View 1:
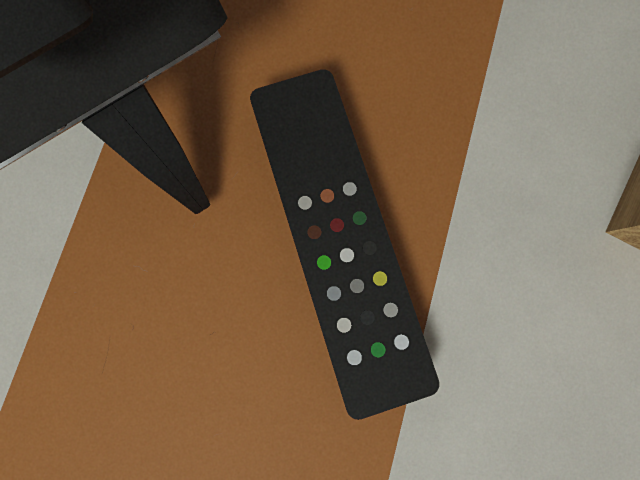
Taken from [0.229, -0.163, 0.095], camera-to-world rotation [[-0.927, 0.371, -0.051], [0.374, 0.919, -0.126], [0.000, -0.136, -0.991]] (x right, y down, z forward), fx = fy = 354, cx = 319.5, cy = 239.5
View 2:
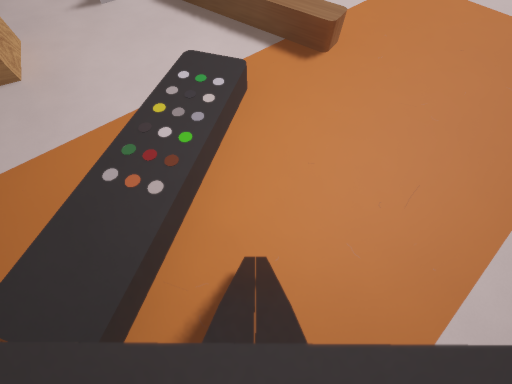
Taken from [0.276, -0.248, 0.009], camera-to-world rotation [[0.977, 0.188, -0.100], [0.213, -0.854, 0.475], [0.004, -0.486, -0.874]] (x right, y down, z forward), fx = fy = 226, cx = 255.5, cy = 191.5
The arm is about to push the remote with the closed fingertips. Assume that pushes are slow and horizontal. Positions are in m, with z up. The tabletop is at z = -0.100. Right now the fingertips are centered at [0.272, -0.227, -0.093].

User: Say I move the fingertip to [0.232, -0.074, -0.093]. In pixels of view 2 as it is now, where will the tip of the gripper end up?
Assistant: [247, 54]

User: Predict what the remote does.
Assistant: It slides along with almost no turn.

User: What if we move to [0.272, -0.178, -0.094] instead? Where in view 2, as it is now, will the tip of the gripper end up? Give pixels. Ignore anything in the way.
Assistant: [274, 172]

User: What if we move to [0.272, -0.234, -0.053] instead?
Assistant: [249, 254]

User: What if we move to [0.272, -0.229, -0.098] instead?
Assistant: [254, 267]
